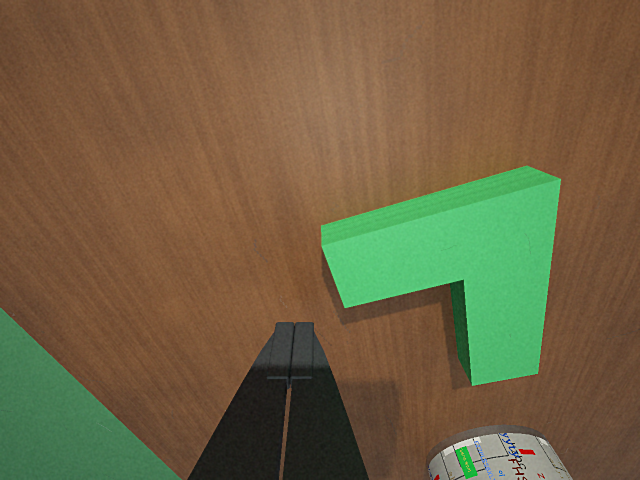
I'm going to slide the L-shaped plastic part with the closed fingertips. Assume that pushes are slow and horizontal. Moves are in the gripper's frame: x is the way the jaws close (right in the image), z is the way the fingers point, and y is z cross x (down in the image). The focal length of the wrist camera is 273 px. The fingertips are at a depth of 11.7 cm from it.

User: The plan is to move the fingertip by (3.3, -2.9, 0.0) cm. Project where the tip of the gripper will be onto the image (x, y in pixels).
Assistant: (379, 273)

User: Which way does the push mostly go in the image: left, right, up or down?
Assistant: right

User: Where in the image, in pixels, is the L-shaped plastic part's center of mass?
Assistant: (464, 281)

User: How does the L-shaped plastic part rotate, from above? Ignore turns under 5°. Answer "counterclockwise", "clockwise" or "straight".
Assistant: clockwise

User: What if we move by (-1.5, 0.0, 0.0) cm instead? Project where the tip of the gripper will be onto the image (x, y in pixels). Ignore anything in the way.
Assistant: (260, 327)

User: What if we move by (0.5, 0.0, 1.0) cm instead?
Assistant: (307, 310)
